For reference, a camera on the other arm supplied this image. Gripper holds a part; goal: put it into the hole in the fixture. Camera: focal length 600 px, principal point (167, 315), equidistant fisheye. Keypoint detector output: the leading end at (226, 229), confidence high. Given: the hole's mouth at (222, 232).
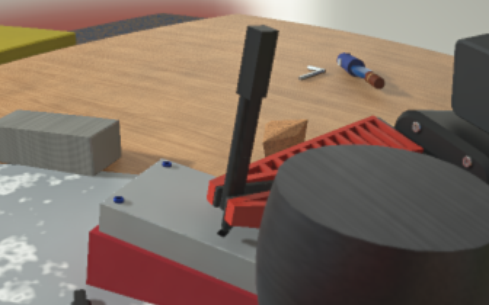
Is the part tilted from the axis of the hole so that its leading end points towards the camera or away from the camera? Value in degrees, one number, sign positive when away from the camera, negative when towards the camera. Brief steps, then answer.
If it were straight, the part would be seen about 58° from end-on
It's seen about 58° from end-on
Its back end leans 58 - 58 = 0°
=> 0
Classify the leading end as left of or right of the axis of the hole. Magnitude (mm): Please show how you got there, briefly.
Leading end at (226, 229), hole at (222, 232)
Gap along the axis ≈ 2.6 mm
Pushed straight in, it lands at (225, 235)
Its miss has a component of 2.8 px right
Scale that way ≈ 2.6 px/mm
Offset = 2.8 / 2.6 = 1.1 mm
=> right, 1.1 mm
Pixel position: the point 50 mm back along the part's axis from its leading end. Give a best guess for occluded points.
(248, 108)
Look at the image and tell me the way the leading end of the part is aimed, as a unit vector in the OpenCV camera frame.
[-0.10, 0.75, 0.66]
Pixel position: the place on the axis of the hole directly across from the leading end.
(223, 227)
